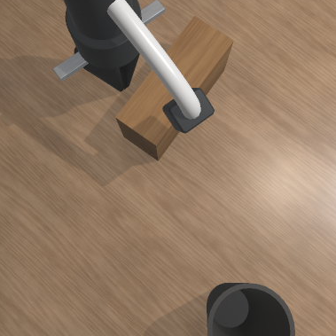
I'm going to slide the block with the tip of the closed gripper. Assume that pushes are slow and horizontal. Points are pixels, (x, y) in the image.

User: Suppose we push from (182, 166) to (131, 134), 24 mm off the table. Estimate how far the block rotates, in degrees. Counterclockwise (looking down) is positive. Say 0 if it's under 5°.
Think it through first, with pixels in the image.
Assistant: In the image, it goes mostly left.
The center of mass is at (175, 91).
The push's line passes below the center of mass.
Pushing left, below the center of mass, turns it clockwise.
Answer: -28
